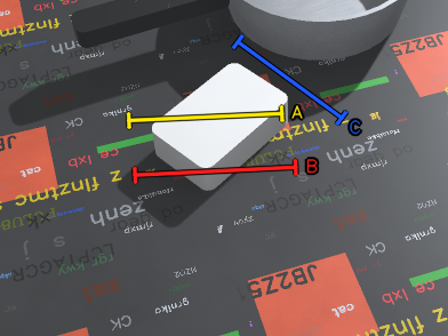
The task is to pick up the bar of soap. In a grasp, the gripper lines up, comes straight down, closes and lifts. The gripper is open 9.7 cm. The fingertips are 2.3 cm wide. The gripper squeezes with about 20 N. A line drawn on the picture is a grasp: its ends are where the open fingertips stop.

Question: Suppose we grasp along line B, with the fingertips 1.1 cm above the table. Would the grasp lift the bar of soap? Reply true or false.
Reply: false
